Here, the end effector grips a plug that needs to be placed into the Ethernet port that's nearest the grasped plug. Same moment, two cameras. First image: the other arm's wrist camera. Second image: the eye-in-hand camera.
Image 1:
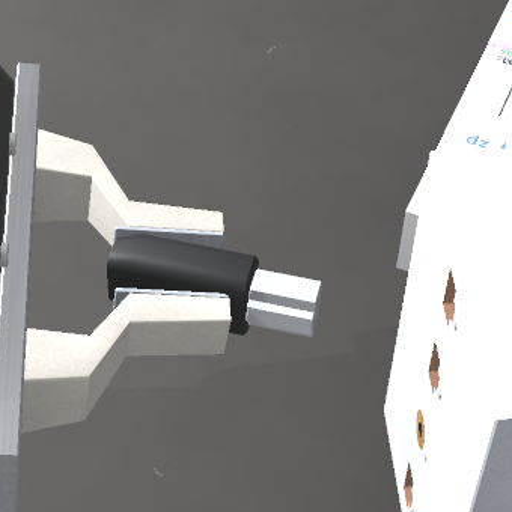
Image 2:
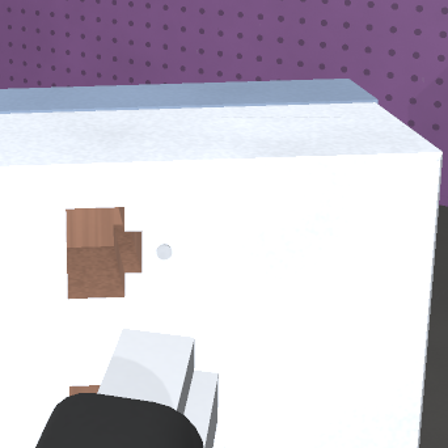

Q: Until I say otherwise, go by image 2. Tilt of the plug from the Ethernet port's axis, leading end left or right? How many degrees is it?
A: right, 17.6°
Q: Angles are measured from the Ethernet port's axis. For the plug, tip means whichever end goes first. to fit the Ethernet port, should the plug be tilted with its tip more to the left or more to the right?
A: left
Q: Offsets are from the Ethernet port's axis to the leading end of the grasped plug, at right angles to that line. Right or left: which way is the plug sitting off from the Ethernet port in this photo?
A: right
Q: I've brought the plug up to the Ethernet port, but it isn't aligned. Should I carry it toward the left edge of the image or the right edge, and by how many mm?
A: The left edge, 3.7 mm
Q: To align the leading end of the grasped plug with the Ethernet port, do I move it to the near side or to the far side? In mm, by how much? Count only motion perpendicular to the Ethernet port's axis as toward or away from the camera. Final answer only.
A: far side, 0.4 mm
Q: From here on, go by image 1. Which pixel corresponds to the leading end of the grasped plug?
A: (317, 309)
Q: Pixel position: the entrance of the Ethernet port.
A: (449, 297)
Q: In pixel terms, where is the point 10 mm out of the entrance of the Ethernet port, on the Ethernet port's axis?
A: (405, 298)
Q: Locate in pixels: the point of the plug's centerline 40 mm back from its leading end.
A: (145, 275)
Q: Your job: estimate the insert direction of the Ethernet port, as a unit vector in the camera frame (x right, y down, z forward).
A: [1.00, -0.03, 0.05]
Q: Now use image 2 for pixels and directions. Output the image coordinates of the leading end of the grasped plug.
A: (158, 387)
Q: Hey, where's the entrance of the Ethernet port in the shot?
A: (95, 253)
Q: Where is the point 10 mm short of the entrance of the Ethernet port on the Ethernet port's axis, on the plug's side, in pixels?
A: (102, 291)
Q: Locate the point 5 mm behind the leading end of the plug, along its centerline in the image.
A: (149, 420)
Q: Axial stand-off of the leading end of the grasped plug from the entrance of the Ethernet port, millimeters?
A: 30.6 mm
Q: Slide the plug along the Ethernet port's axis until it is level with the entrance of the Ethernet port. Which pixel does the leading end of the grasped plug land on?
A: (123, 245)
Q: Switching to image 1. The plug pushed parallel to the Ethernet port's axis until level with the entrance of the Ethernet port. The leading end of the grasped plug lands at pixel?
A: (452, 305)
